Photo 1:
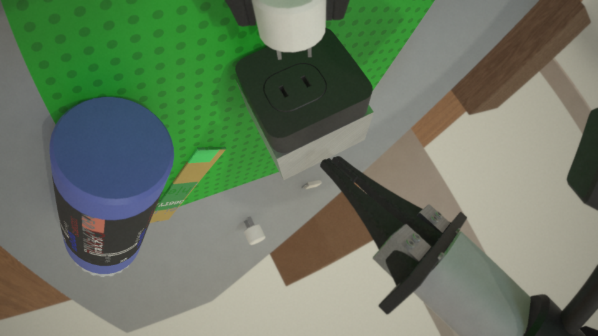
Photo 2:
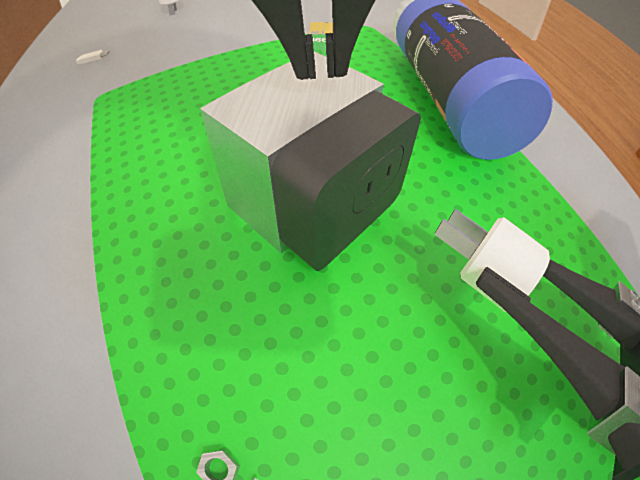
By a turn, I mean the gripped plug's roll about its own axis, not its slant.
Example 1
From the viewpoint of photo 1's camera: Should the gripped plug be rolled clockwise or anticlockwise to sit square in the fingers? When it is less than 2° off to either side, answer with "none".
none

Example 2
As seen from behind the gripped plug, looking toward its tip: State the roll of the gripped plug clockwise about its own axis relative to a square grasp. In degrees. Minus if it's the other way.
0
